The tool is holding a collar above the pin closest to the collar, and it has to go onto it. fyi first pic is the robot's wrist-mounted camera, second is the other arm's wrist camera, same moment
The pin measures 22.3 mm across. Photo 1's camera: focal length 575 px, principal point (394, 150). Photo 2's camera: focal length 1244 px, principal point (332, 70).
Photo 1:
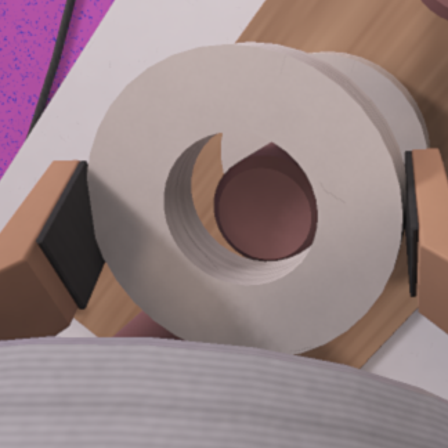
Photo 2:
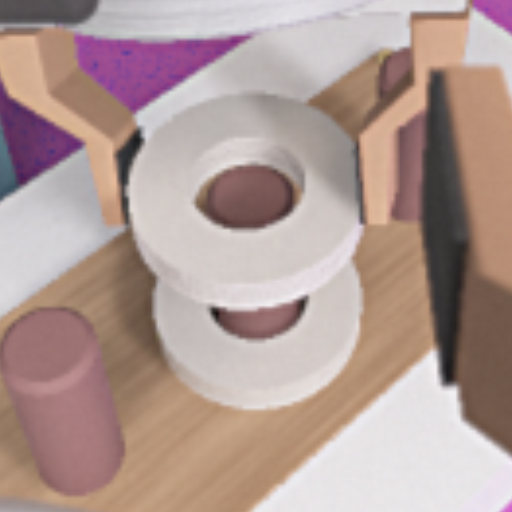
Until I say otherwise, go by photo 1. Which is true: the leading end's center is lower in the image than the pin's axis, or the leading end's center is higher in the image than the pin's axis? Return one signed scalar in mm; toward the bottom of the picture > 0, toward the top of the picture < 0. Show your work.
Leading end at (260, 193), pin at (264, 214)
Gap along the axis ≈ 0.2 mm
Pushed straight on, it lands at (261, 193)
Its miss has a component of 21.3 px toward the top of the picture
Scale that way ≈ 5.03 px/mm
Offset = 21.3 / 5.03 = 4.2 mm
Final answer: -4.2
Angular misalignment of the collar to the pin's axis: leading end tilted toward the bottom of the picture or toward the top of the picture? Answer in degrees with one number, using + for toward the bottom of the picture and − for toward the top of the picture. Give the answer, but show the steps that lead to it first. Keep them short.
Leading end at (260, 193)
10 mm back along its center line: (240, 210)
If it were straight, that would be at (240, 210)
The difference has a component of 0.0 px toward the bottom of the picture
At about 5.55 px/mm, that's 0.0 / 5.55 = 0.0 mm
Its rear end leans asin(0.0 / 10) = 0° that way
Final answer: 0
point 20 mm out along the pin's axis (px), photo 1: (221, 255)
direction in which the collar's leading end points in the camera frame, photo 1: [0.13, -0.21, 0.97]
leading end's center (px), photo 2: (249, 208)
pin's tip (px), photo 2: (250, 195)
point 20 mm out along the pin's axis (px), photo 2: (246, 143)
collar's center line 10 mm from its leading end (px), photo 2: (247, 183)
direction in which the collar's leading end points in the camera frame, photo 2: [0.00, 0.68, 0.74]
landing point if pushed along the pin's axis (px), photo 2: (249, 209)
